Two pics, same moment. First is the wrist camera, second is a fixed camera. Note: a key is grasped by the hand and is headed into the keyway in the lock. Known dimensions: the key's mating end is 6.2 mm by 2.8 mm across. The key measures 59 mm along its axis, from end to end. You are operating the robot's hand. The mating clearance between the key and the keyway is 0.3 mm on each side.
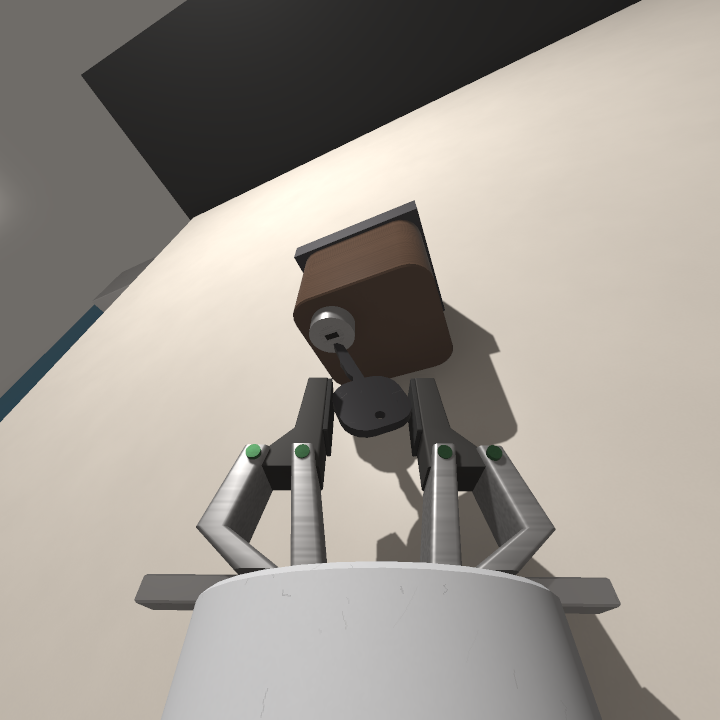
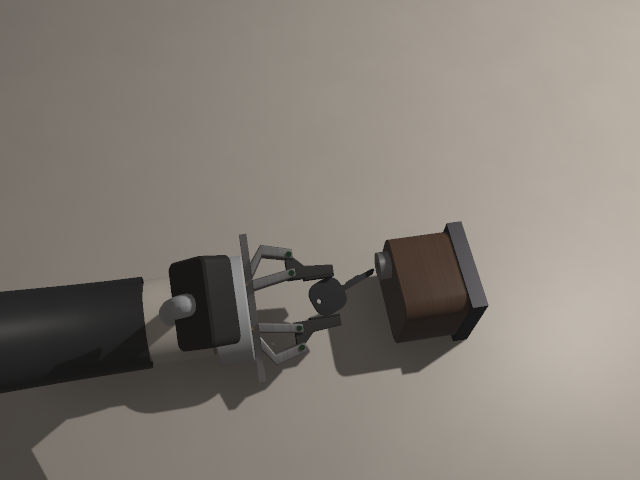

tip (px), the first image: (335, 345)
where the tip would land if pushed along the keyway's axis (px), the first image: (336, 341)
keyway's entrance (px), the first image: (331, 336)
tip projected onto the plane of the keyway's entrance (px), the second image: (377, 268)
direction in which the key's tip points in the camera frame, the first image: [-0.36, -0.53, 0.76]
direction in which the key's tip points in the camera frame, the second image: [0.84, -0.47, 0.29]

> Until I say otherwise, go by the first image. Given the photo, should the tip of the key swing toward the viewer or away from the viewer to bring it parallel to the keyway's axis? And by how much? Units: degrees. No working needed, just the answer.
12° toward
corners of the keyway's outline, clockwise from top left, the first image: (324, 335), (336, 331), (339, 336), (327, 340)

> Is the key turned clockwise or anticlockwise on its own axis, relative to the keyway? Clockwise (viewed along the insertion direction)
clockwise

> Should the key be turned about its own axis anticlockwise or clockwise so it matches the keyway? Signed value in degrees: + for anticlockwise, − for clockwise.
+22
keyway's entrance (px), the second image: (377, 266)

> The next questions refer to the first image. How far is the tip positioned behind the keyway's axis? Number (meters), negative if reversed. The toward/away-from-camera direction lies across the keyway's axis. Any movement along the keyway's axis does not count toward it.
+0.003
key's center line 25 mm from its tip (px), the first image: (353, 374)

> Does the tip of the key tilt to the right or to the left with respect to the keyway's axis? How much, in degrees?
20° left
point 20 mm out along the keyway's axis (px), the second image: (353, 269)
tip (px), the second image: (373, 269)
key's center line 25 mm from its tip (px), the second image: (348, 284)

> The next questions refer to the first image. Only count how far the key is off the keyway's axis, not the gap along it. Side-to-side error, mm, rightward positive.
2 mm

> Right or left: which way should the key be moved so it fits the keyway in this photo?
left
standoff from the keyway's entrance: 0.003 m
